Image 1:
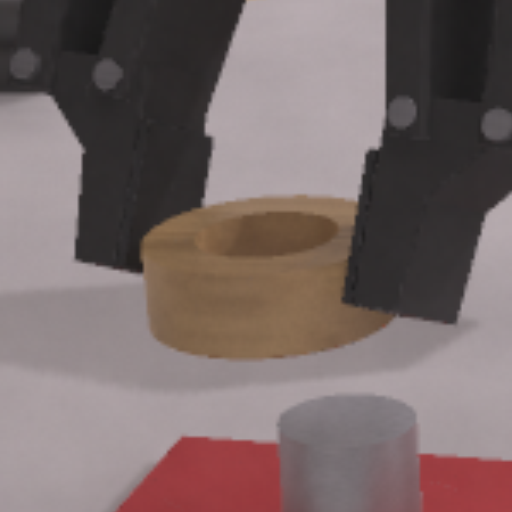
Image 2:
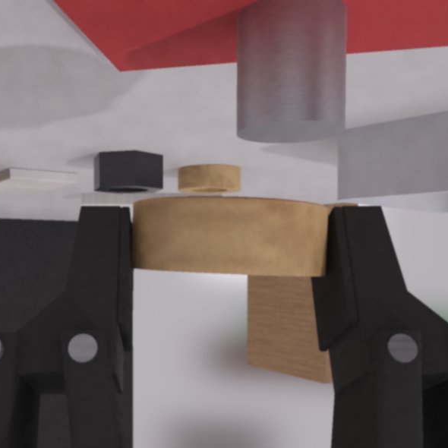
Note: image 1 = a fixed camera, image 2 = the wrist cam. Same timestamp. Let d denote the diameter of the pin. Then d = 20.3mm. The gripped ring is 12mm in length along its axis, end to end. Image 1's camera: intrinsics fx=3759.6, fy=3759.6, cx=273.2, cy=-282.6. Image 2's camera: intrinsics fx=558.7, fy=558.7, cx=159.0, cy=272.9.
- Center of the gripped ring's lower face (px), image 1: [274, 316]
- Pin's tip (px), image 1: [347, 420]
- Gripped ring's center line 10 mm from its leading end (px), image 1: [268, 250]
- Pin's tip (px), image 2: [289, 132]
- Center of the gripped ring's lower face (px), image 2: [228, 206]
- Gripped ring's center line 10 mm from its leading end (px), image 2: [226, 258]
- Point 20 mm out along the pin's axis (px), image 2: [288, 237]
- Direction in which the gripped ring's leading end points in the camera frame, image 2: [0.04, -1.00, -0.03]
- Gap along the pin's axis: 14.0 mm
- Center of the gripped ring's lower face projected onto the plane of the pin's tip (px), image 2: [228, 132]
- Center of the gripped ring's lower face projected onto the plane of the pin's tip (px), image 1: [279, 407]
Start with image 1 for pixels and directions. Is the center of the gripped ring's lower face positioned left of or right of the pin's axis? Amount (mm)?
9.7 mm left
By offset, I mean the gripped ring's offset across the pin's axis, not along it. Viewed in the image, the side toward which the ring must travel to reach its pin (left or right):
Right
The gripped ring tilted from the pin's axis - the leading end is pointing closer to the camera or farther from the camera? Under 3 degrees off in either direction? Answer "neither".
neither
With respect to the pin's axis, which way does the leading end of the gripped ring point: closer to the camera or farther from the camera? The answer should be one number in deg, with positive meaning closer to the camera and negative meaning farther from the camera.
1
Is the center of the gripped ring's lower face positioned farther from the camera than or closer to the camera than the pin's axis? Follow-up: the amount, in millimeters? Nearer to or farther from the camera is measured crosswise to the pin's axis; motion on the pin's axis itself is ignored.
6.4 mm farther
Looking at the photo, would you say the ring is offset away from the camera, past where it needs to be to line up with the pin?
Yes
